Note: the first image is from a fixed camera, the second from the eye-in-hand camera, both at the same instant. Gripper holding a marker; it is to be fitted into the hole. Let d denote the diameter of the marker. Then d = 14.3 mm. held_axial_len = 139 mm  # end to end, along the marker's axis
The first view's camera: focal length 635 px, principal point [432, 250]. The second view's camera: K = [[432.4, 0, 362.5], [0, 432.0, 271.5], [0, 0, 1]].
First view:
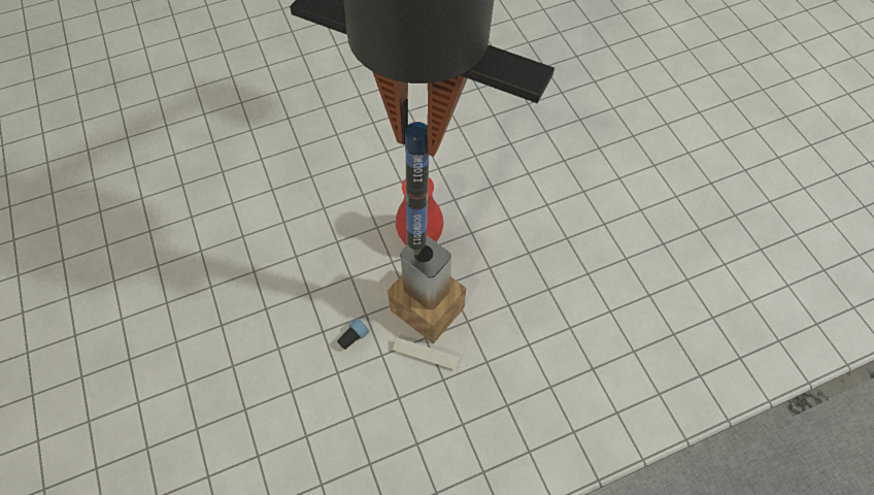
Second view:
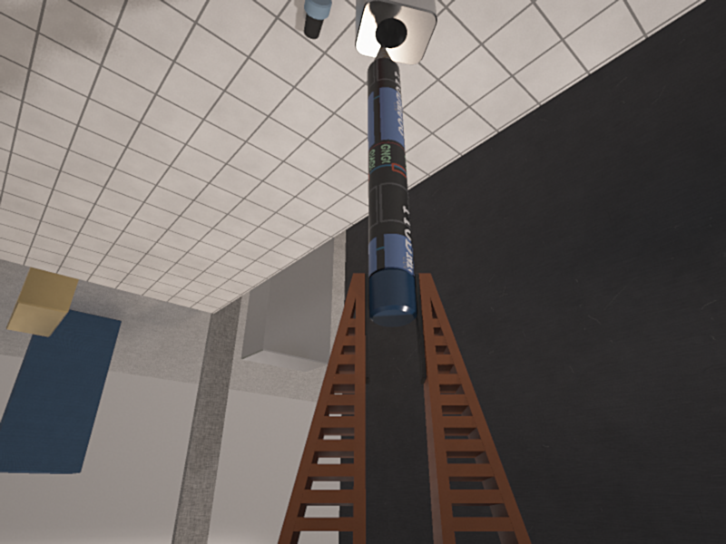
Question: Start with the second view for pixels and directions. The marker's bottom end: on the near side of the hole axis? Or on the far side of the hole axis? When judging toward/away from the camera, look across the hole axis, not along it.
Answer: Far side
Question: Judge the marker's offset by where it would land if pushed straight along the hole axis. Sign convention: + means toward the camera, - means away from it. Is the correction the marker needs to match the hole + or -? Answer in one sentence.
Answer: The correction is +.
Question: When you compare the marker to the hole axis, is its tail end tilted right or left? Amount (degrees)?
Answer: 0.4 deg right
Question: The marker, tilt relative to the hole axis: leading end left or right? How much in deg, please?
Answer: 0.4 deg left
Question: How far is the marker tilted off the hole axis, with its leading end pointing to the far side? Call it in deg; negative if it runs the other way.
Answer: +3.9
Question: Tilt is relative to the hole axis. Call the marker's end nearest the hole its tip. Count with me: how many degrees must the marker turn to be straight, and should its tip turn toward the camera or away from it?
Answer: 3.9 degrees, toward the camera.
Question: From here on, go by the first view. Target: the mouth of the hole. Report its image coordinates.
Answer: [423, 253]
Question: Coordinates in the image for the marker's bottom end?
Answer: [416, 256]
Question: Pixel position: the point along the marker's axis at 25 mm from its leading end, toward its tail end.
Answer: [416, 238]
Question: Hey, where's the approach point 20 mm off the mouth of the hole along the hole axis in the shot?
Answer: [423, 240]
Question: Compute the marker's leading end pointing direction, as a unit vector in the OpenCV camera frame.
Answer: [-0.03, 0.52, 0.85]
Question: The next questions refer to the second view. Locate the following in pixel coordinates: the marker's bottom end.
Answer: [382, 45]
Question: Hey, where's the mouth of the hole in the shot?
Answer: [391, 33]
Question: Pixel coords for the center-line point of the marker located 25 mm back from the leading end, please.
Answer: [383, 79]
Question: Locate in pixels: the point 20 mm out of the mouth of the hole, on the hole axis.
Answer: [392, 63]
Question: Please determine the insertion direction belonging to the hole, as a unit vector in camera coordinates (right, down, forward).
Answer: [0.00, -0.89, 0.45]
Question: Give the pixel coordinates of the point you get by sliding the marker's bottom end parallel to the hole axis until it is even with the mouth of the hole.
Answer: [382, 43]
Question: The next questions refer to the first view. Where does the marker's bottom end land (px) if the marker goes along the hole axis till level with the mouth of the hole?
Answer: [416, 256]
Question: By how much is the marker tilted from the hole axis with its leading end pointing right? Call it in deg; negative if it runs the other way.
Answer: -2.0
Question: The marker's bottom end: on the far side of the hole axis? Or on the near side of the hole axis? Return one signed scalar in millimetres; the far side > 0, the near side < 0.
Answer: -2.4
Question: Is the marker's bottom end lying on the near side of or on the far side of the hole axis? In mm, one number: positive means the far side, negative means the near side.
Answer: -2.4
